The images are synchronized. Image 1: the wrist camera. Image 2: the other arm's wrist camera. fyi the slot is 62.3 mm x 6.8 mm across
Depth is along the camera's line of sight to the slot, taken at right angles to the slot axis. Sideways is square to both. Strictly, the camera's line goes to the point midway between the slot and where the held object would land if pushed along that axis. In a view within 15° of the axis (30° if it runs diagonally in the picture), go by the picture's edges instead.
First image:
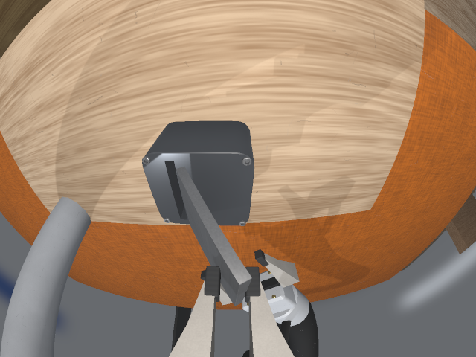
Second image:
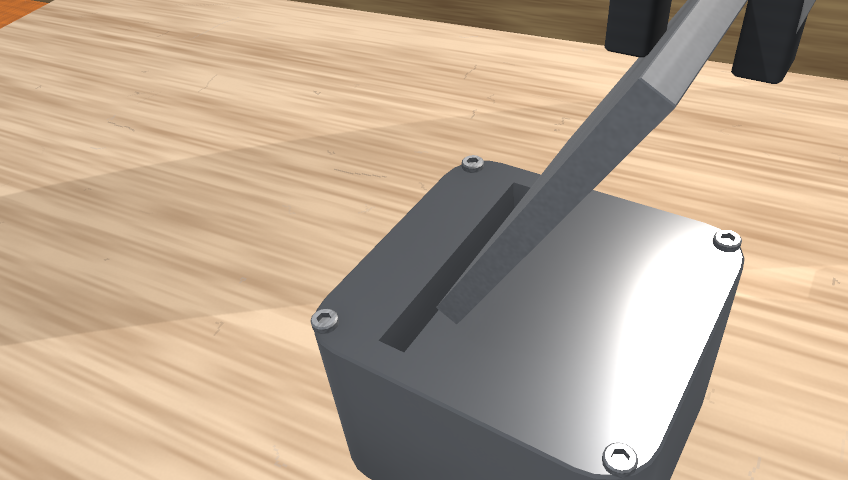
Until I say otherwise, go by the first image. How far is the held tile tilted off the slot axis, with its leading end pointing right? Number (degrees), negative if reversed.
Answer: -29

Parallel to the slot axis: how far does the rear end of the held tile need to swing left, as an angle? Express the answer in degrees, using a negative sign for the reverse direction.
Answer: +29

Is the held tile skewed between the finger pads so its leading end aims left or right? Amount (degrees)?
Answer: left, 30°

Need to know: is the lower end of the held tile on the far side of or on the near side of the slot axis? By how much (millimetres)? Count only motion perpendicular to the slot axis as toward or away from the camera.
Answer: near side, 9.2 mm
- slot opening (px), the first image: (177, 194)
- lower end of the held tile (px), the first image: (187, 200)
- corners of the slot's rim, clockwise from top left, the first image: (164, 161), (174, 161), (187, 219), (180, 219)
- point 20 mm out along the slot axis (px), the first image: (171, 214)
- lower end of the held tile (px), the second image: (517, 223)
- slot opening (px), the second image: (465, 257)
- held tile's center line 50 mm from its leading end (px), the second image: (643, 83)
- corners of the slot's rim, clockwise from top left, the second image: (513, 182), (536, 189), (404, 352), (378, 340)
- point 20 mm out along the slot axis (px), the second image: (460, 192)
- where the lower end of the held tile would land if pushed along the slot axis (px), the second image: (517, 258)
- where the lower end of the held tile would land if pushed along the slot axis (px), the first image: (190, 190)
